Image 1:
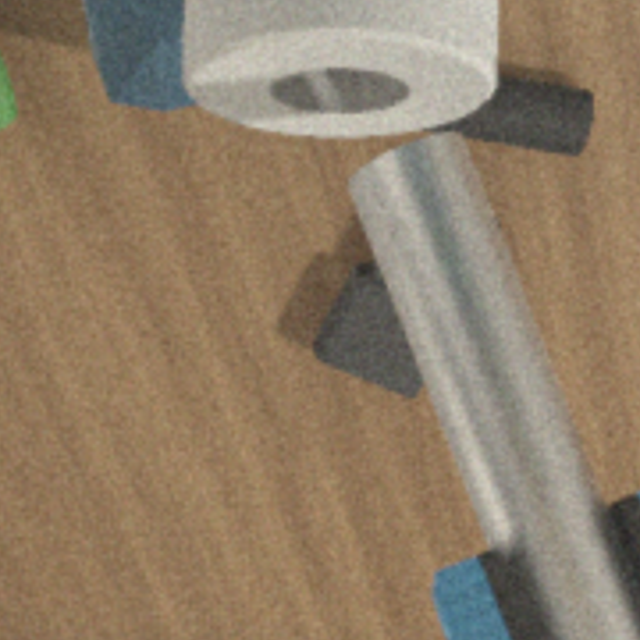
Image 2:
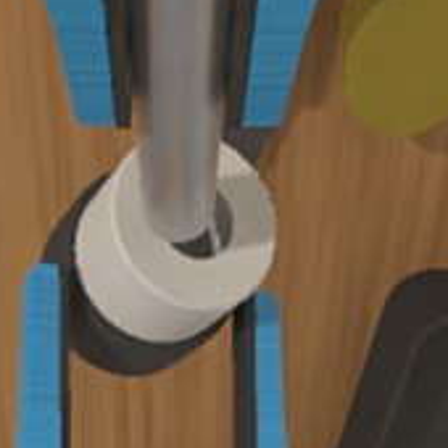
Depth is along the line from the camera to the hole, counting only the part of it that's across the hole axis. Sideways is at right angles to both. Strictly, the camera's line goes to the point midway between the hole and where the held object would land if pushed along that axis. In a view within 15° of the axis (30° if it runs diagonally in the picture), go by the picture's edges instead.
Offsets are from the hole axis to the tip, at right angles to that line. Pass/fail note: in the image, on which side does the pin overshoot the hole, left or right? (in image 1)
Right
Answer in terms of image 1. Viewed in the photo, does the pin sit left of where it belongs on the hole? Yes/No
No
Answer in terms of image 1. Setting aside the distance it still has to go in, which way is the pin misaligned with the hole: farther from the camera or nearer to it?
Nearer
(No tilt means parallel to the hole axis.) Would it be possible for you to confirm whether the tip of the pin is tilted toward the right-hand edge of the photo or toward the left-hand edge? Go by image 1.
It is tilted toward the left-hand edge.
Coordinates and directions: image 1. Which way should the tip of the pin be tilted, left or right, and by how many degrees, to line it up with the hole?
Right, 22 degrees
